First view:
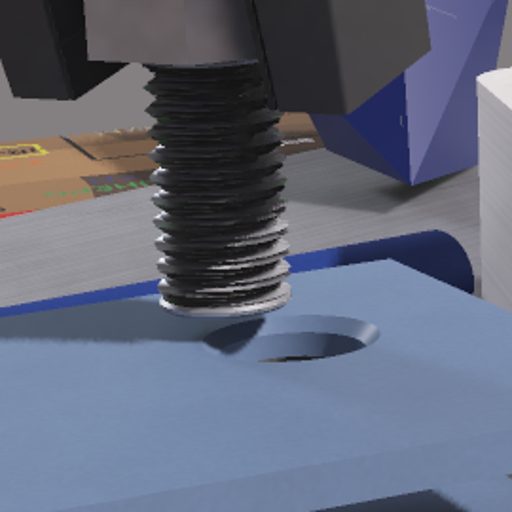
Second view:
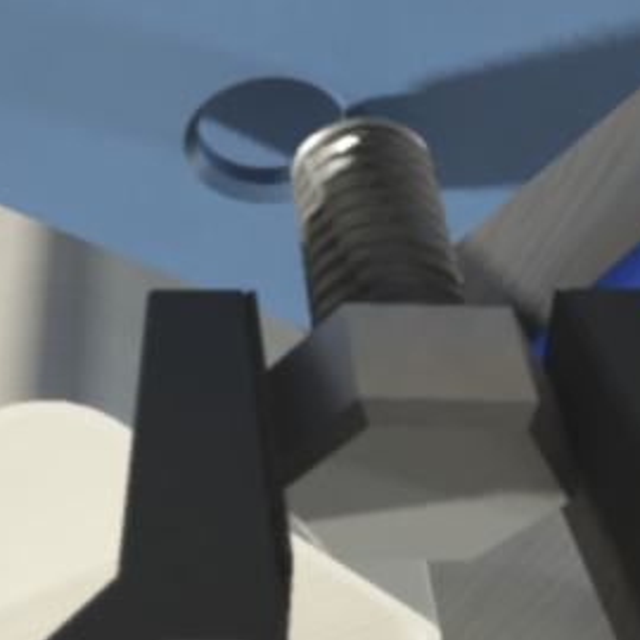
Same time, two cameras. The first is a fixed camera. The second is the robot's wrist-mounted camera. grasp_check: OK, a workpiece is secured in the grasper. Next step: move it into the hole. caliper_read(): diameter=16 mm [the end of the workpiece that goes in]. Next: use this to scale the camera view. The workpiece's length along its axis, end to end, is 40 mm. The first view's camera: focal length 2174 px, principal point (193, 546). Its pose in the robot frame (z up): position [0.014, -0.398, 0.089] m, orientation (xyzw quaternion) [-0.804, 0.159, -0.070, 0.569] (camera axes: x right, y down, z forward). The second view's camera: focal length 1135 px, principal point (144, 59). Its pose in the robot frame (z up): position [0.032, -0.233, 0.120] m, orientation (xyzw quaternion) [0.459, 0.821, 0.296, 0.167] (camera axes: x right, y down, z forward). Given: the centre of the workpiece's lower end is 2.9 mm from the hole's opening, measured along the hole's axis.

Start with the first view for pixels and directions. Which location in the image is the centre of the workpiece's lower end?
(225, 303)

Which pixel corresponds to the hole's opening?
(290, 337)

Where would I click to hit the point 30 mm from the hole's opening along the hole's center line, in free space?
(276, 71)

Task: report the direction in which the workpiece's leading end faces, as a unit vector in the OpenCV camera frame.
[0.06, 0.94, 0.34]

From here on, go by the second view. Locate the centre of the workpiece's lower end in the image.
(359, 163)

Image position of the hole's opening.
(272, 142)

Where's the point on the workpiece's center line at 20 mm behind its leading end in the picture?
(386, 306)

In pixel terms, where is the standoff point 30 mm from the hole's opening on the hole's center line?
(299, 363)

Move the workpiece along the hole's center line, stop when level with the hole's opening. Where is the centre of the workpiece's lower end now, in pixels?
(356, 146)

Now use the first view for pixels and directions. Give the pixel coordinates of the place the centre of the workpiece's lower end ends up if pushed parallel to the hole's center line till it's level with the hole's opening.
(227, 327)

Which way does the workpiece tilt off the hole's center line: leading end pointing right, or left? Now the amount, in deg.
1° left

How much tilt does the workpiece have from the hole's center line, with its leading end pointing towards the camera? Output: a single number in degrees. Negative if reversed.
0

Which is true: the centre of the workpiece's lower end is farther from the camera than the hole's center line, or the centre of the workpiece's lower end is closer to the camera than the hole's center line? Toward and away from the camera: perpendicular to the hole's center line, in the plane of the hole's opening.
farther

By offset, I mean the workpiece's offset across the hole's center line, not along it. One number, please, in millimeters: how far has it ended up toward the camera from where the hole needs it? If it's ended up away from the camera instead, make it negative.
-6.3 mm

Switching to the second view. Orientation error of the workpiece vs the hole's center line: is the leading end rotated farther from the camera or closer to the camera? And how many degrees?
0°
